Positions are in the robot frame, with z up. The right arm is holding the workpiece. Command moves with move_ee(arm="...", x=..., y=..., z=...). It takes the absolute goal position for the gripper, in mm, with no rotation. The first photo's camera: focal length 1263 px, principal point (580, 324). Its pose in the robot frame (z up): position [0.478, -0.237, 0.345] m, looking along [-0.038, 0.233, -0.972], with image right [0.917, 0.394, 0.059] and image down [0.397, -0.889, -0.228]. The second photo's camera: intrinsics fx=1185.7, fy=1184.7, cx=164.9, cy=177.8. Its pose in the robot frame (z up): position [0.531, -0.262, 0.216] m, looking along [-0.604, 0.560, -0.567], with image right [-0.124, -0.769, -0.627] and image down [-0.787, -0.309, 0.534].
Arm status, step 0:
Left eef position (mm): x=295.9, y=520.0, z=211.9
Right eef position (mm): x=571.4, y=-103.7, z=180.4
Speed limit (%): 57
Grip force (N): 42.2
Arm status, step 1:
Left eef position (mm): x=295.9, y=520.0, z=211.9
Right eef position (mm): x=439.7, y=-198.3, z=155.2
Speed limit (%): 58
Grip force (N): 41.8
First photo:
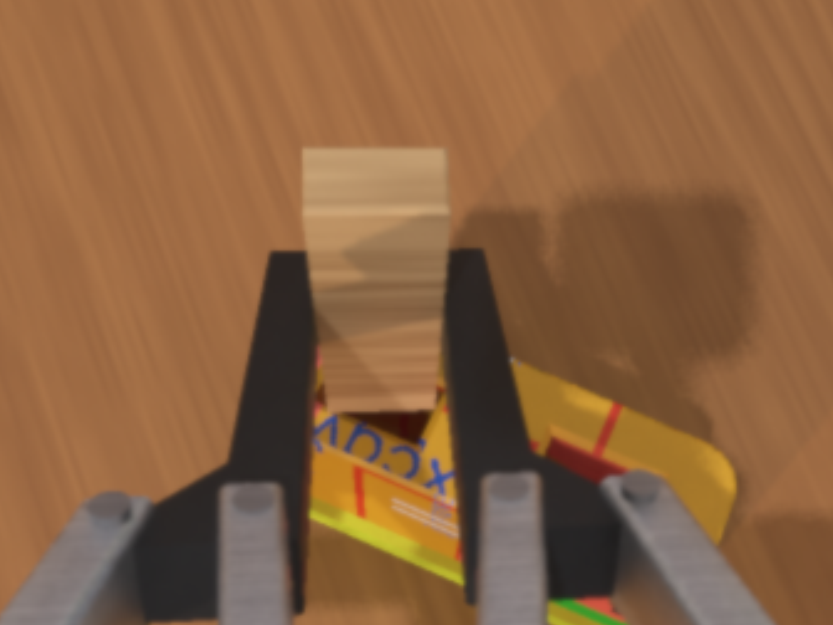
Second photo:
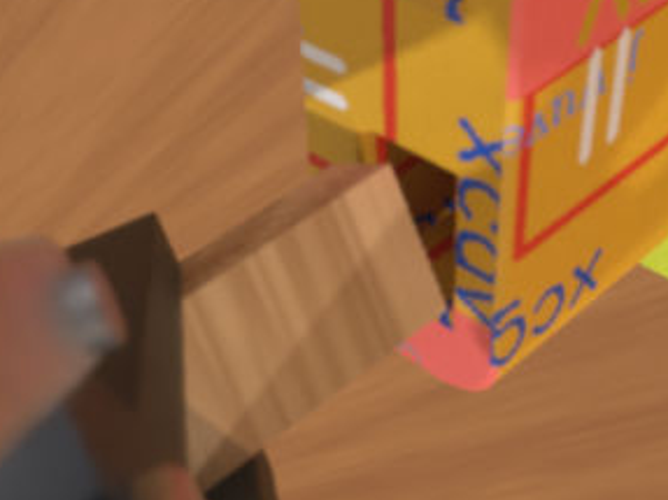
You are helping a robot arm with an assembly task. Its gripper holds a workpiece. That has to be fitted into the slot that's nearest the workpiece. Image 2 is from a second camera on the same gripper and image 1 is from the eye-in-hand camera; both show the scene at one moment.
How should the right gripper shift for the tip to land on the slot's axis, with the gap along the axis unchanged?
move_ee(arm="right", x=439.7, y=-198.9, z=155.3)
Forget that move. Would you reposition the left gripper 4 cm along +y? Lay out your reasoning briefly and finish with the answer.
Now at x=295.9, y=520.0, z=211.9
Move by x=0.0, y=40.0, z=0.0
x: 295.9 + 0.0 = 295.9
y: 520.0 + 40.0 = 560.0
z: 211.9 + 0.0 = 211.9
Answer: move_ee(arm="left", x=295.9, y=560.0, z=211.9)
